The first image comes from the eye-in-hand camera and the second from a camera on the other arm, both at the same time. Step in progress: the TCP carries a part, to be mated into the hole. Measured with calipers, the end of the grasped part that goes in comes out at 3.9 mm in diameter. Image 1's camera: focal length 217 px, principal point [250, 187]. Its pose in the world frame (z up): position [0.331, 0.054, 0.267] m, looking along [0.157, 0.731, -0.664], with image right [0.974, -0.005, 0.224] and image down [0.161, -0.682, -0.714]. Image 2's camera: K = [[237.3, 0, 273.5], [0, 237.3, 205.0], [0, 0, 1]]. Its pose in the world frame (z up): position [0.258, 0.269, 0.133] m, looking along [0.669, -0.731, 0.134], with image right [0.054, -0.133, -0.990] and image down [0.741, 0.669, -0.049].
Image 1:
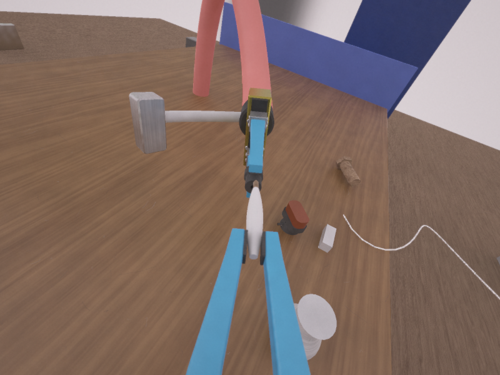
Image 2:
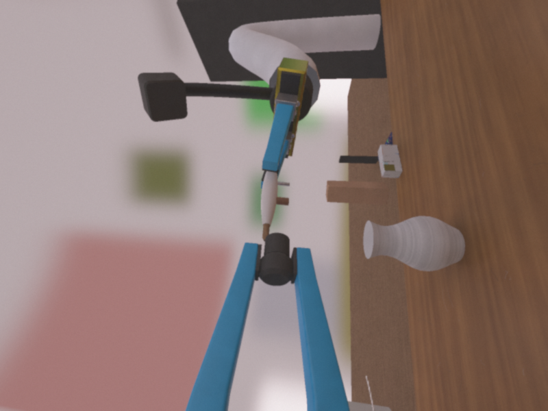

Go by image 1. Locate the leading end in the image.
[256, 181]
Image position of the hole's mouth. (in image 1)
[253, 187]
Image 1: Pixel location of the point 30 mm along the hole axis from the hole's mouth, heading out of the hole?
[251, 212]
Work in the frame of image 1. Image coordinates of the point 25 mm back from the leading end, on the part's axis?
[255, 201]
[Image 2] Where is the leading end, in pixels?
[265, 240]
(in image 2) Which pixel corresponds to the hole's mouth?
[277, 240]
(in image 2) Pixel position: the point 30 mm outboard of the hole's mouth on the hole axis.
[279, 202]
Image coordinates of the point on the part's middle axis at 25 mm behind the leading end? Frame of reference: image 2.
[268, 208]
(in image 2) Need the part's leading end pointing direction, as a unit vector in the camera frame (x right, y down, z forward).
[-0.05, 0.72, -0.69]
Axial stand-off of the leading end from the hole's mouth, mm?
0.2 mm
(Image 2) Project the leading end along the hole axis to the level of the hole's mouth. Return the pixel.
[265, 240]
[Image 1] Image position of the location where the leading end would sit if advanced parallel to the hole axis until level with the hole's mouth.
[256, 180]
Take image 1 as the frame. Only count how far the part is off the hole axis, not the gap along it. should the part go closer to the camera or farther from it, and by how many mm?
farther from the camera, 6.7 mm
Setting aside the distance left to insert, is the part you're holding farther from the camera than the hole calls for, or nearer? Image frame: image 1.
Nearer
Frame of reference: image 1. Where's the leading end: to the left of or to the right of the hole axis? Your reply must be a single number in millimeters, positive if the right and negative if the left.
2.2
